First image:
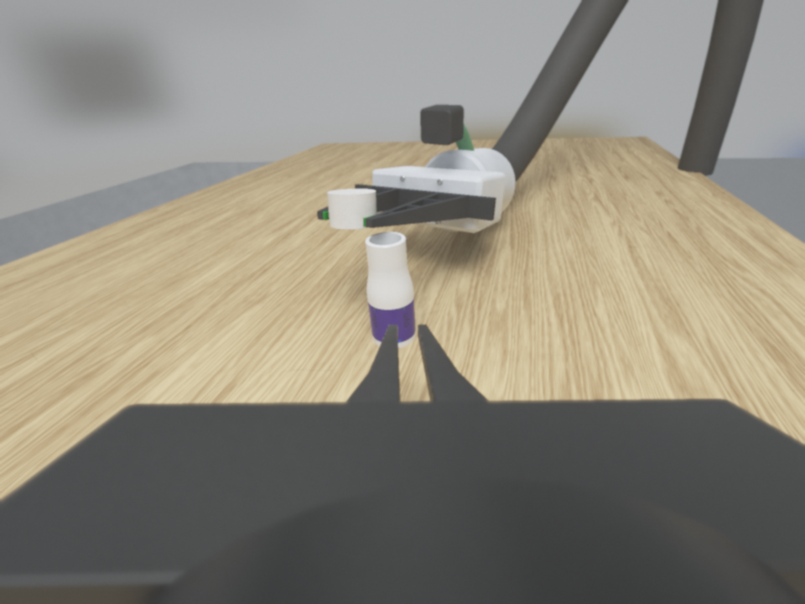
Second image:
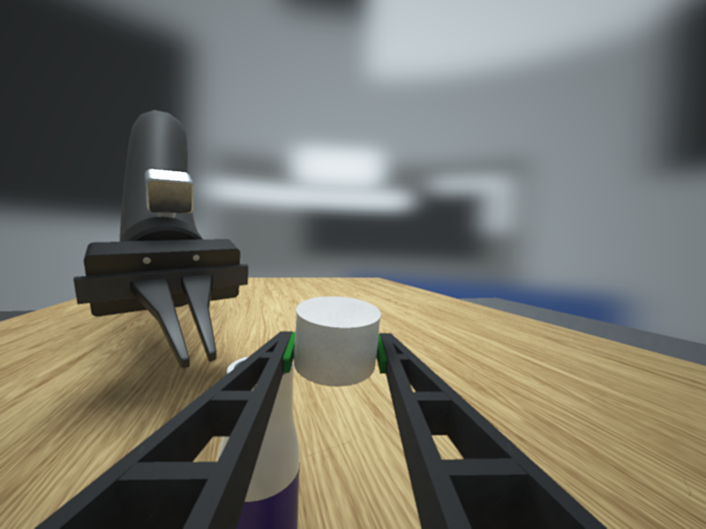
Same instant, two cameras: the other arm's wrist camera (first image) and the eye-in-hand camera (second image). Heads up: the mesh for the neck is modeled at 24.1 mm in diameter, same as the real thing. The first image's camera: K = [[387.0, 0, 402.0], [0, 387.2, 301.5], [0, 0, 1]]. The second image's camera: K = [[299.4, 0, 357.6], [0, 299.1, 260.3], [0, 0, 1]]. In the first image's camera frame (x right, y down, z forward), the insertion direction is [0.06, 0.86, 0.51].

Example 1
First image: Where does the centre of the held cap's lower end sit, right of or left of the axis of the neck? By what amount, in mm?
Left, 18.5 mm

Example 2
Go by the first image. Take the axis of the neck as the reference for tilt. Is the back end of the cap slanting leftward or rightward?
It slants rightward.

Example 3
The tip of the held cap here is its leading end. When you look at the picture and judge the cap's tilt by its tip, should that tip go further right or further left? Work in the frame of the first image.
The tip should go further right.

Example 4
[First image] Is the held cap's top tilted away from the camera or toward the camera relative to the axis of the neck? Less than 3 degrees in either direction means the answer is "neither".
Away

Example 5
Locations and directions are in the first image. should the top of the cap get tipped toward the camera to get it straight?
yes

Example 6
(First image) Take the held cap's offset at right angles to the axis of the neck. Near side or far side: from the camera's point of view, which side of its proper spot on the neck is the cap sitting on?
Far side

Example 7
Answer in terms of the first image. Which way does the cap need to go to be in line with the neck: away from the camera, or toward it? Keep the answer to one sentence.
It needs to go toward the camera.
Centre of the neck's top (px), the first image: (385, 238)
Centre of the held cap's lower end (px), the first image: (353, 224)
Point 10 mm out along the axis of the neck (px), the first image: (383, 222)
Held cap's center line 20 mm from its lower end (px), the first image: (351, 192)
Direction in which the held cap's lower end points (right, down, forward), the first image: [0.02, 0.93, 0.38]
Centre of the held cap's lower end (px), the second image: (334, 362)
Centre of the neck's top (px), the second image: (261, 365)
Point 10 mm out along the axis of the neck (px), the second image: (262, 339)
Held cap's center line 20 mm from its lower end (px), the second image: (338, 311)
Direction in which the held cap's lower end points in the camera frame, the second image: [-0.09, 0.98, 0.19]
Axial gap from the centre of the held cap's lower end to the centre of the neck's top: 3.3 mm
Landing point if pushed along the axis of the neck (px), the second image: (334, 371)
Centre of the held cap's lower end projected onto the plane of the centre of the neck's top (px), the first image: (354, 229)

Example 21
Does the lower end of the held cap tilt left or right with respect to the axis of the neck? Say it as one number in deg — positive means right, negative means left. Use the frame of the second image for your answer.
-1
